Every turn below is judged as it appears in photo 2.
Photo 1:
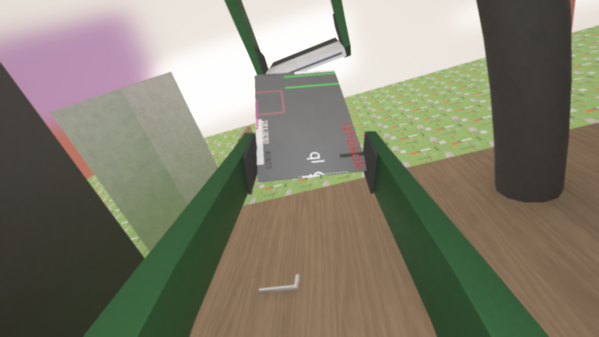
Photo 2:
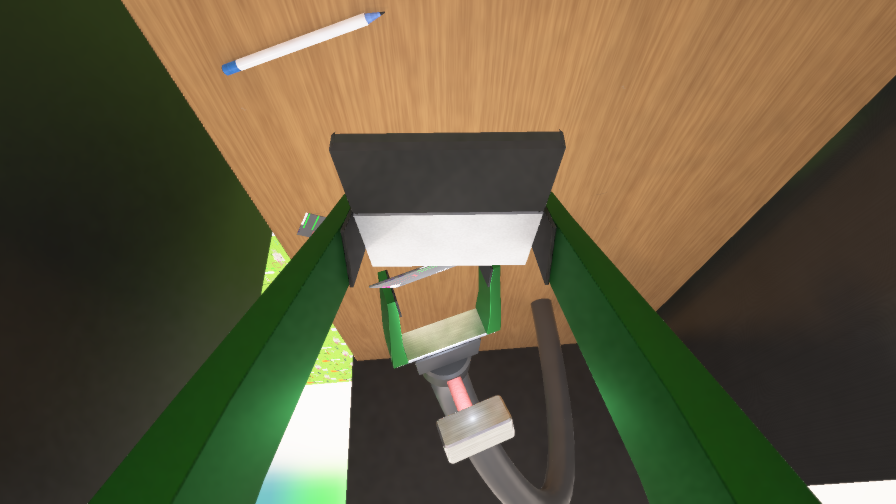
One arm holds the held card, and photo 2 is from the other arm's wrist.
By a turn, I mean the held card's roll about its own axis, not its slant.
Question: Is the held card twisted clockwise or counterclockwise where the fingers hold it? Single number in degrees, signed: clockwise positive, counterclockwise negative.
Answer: -2

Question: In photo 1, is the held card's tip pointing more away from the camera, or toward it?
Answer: away

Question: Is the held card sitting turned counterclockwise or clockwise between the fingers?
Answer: counterclockwise
